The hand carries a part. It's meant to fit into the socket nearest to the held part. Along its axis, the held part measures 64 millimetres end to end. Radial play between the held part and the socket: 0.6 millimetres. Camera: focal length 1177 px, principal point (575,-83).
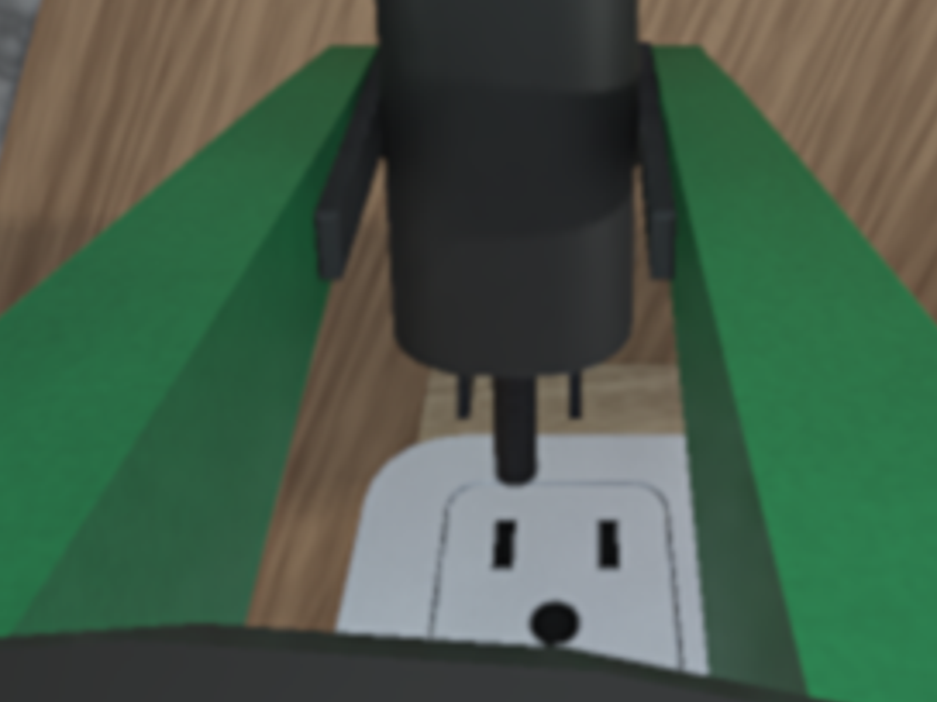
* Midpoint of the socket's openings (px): (555,579)
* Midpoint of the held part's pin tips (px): (518,434)
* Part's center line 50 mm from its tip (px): (511,24)
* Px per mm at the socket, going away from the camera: 7.1
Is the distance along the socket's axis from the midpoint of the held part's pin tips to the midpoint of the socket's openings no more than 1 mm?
No
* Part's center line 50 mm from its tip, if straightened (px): (512,24)
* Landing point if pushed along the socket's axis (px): (520,579)
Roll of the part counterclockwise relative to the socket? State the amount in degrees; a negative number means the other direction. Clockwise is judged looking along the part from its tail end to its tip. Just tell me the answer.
0
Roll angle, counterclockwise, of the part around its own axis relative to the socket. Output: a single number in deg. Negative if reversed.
0
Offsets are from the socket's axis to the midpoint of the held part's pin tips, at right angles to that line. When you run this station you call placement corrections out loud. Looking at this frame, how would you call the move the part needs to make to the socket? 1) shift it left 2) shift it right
2
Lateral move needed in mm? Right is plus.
4.1 mm
